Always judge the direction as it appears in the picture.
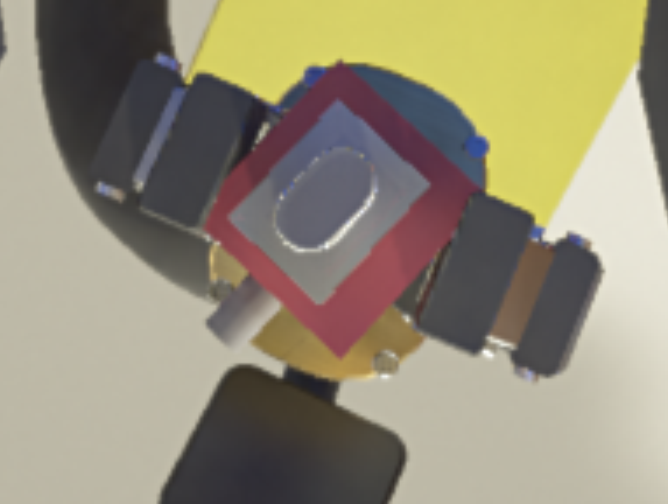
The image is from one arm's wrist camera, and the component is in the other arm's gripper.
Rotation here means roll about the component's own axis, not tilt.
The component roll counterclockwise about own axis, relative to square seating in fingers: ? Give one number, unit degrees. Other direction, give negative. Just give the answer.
-20
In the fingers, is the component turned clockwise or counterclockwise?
Clockwise
